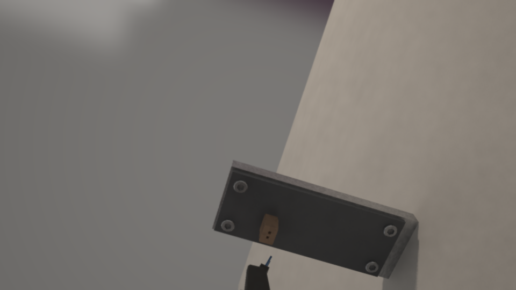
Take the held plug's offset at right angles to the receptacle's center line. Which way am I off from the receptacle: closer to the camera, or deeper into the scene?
Deeper into the scene.
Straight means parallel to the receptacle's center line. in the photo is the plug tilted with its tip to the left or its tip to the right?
right
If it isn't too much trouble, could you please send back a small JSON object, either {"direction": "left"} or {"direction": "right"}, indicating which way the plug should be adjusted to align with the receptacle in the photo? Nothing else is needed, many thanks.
{"direction": "left"}
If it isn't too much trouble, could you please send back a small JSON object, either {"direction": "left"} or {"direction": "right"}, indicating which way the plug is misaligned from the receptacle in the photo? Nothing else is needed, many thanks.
{"direction": "right"}
